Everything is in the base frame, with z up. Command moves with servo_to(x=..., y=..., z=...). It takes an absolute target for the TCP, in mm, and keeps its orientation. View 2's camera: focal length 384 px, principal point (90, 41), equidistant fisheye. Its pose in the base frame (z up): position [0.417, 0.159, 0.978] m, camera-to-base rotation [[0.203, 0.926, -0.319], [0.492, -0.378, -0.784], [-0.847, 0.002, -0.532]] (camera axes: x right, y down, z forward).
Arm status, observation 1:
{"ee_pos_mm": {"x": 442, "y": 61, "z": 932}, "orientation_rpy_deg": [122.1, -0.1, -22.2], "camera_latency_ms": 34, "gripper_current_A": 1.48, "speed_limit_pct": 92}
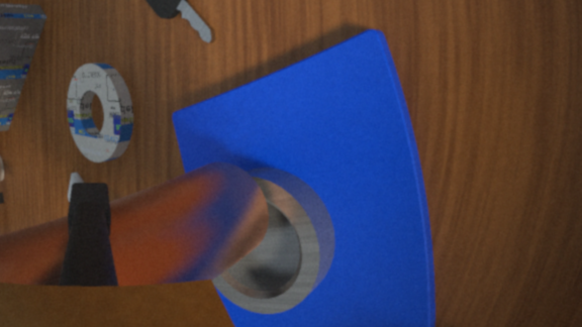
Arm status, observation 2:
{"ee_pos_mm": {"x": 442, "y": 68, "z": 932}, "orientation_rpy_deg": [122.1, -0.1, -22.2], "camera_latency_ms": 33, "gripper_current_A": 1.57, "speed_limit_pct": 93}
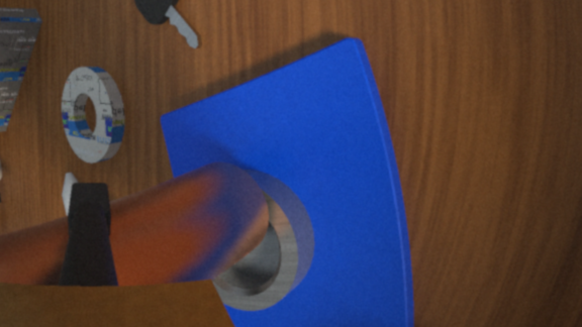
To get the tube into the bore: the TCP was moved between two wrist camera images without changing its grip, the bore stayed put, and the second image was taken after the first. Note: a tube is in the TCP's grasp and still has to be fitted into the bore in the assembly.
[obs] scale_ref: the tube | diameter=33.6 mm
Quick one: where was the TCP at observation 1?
{"x": 442, "y": 61, "z": 932}

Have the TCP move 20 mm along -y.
servo_to(x=442, y=48, z=932)
